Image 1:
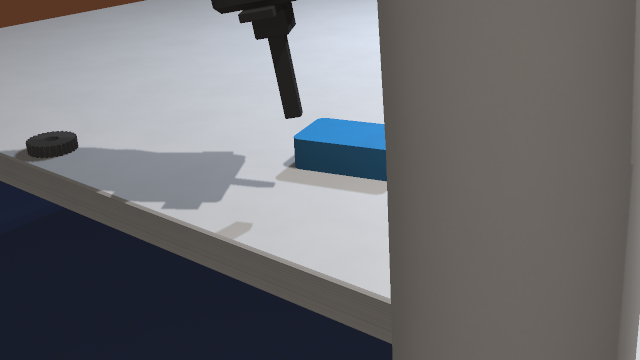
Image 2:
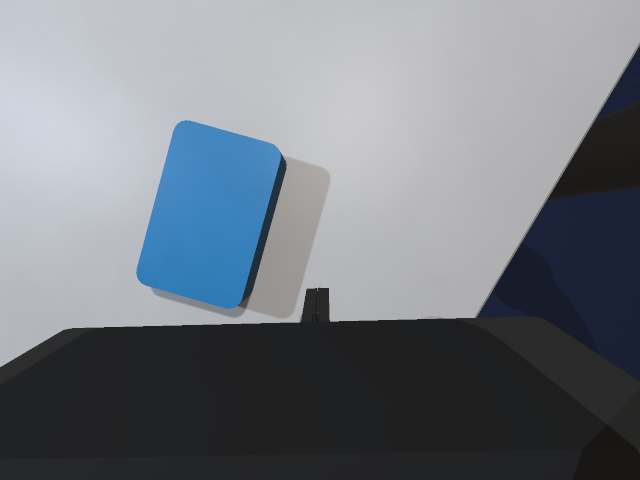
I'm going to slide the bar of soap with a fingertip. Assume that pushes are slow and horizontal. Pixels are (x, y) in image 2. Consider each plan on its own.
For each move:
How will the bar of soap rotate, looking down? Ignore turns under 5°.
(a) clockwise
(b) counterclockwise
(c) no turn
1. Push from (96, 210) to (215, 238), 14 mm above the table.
b
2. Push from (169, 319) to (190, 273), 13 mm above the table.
c
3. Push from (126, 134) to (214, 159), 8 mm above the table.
a
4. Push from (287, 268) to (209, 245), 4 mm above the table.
a
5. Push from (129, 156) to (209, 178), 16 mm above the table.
a
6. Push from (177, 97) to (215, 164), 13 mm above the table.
a
